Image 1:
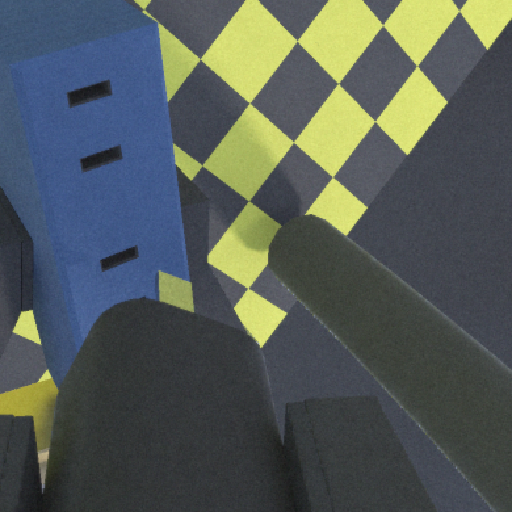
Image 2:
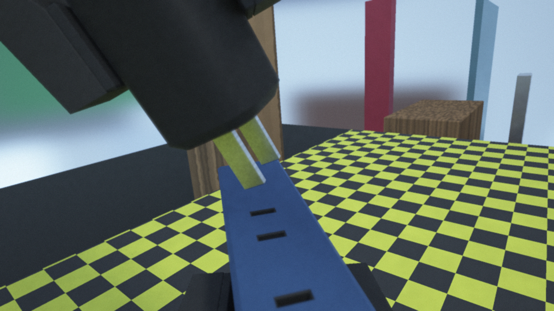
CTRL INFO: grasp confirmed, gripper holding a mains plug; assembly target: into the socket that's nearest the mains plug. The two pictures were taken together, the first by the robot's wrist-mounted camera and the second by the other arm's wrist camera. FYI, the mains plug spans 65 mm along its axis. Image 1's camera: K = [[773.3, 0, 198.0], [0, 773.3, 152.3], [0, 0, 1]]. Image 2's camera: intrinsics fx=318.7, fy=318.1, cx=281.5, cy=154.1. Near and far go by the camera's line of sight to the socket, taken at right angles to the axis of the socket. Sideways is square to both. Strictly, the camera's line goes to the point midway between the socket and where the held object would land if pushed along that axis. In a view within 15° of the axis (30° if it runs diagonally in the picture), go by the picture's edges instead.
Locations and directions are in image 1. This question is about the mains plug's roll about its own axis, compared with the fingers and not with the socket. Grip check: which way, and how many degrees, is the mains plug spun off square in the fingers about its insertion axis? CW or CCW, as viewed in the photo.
CW 26.7°

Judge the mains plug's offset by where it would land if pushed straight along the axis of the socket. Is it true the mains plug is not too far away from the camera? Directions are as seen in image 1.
Yes

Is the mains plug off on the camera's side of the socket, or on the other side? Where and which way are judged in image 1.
the camera's side

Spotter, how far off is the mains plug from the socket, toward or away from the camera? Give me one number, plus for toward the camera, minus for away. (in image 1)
+3.5 mm

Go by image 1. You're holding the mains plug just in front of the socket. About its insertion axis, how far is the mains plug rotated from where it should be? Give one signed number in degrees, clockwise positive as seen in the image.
+33.1°

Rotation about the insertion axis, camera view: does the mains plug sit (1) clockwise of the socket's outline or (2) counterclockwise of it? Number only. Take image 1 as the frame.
1

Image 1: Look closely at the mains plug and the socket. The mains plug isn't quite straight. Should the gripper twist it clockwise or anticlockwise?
anticlockwise

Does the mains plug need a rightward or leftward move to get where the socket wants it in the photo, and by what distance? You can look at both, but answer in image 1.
Leftward, 2.4 mm

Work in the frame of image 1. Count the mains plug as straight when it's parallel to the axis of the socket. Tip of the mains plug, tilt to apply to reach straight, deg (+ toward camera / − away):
14.2°

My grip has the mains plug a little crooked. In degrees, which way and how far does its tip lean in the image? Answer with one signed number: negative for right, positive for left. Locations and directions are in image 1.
-21.0°
